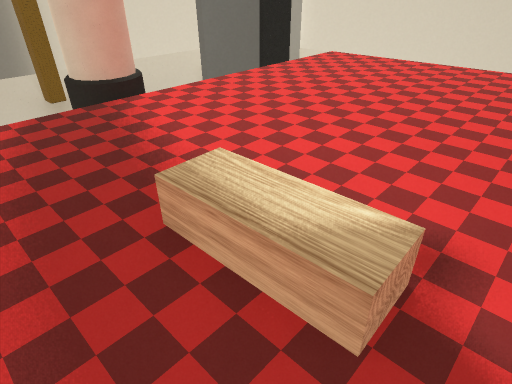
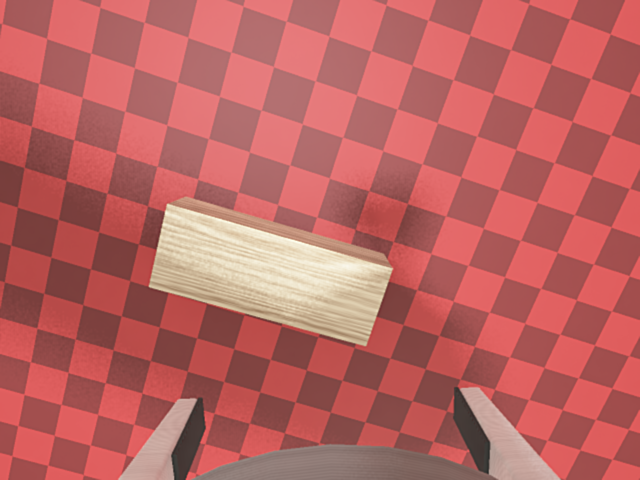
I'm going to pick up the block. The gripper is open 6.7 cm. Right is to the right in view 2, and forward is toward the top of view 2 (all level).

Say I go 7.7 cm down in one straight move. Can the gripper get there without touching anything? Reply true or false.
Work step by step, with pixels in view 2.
Path of the gripper's tip: (328, 407) to (324, 304)
Height above the table: 13.5 cm to 5.8 cm
Nothing is in the way.
Answer: true
